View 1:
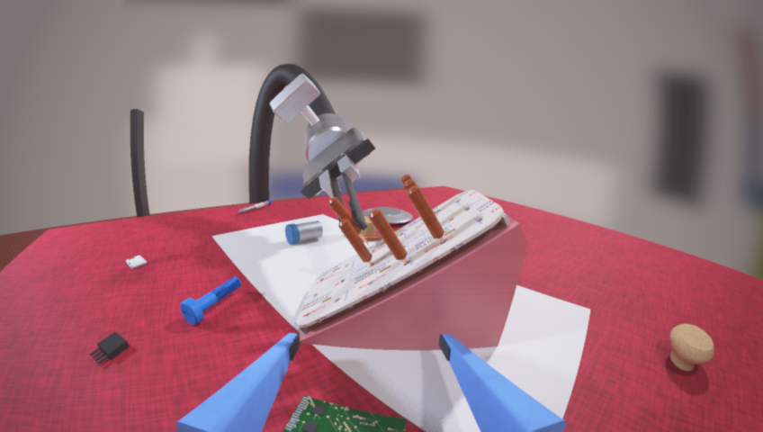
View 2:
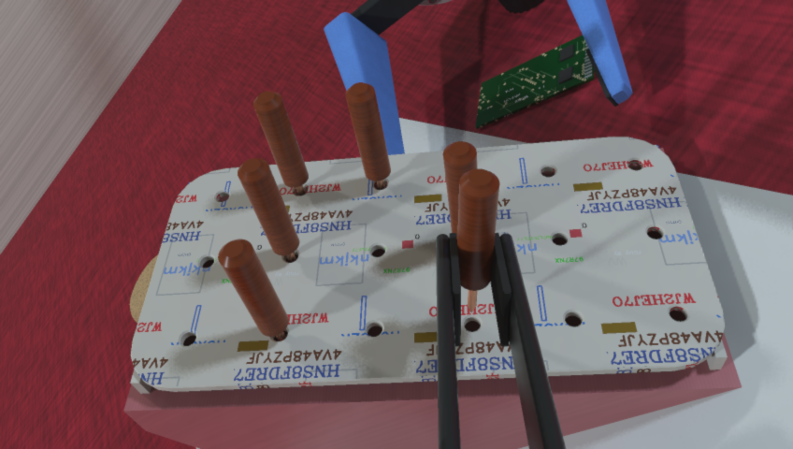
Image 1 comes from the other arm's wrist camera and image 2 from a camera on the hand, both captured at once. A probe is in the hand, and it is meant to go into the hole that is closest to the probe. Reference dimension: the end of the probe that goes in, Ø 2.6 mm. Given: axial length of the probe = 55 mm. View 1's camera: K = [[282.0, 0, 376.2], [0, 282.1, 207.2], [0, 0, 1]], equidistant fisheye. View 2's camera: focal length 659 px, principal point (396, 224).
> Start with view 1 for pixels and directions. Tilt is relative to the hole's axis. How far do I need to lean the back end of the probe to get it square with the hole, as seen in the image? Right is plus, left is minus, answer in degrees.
5°

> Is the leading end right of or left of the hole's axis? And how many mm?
Left, 0.1 mm

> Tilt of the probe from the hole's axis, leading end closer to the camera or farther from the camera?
Farther
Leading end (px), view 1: (368, 245)
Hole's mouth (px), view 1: (372, 250)
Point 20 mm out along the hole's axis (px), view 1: (361, 233)
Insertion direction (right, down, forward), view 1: [0.53, 0.82, 0.20]
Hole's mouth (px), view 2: (472, 323)
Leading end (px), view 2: (471, 312)
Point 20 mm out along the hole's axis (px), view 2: (468, 287)
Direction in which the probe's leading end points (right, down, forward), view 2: [0.05, 0.67, 0.74]
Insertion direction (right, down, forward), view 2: [0.13, 0.62, 0.77]
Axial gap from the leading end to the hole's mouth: 6.6 mm
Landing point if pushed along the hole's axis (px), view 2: (472, 323)
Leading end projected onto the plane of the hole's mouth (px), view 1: (372, 250)

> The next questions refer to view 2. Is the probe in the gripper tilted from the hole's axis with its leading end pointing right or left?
Left

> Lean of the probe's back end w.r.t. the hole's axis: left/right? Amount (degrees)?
Right, 5 degrees
